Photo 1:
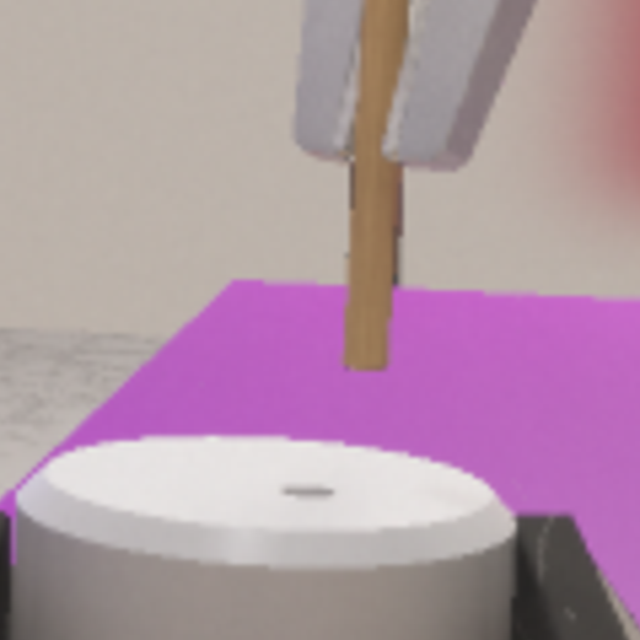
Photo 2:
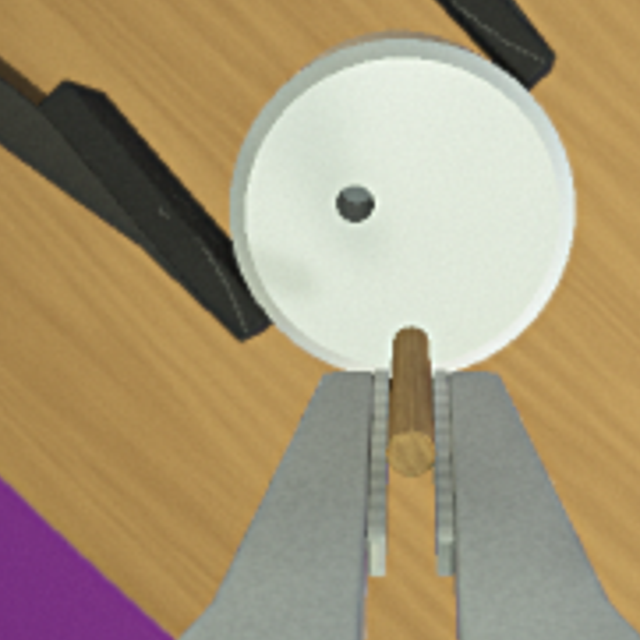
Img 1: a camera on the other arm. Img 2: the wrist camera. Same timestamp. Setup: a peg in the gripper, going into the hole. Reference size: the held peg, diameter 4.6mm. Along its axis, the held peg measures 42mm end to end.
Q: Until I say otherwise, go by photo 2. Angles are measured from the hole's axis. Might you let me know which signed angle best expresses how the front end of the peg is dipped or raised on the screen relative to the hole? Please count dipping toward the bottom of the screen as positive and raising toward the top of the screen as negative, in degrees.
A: +2°
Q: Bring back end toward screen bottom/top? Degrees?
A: Toward screen bottom, 2°
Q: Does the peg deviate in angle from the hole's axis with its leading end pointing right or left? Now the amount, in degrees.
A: 1° right
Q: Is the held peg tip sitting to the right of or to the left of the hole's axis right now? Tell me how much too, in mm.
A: 7 mm right
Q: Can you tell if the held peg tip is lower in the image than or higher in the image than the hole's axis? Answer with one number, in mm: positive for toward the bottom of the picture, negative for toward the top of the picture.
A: +16
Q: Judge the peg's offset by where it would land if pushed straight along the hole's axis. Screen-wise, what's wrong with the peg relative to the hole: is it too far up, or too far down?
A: It's too far down on the screen.
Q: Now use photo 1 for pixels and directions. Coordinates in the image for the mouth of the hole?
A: (307, 491)
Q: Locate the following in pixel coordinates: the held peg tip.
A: (365, 367)
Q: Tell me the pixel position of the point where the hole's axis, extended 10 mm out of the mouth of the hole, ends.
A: (314, 378)
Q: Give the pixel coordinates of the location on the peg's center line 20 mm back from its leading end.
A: (376, 166)
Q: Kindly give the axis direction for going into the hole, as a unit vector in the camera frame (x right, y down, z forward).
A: [-0.06, 1.00, -0.01]
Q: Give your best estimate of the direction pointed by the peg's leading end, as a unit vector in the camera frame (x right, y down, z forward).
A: [-0.06, 1.00, 0.02]
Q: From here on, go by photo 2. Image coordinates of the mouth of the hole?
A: (355, 203)
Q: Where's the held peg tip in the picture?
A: (411, 343)
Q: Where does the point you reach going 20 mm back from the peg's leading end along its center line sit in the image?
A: (411, 388)
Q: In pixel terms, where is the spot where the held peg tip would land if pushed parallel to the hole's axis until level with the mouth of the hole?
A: (409, 324)
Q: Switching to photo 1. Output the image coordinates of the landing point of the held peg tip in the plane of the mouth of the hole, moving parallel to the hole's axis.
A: (360, 459)
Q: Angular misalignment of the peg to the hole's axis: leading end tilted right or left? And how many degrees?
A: 0°
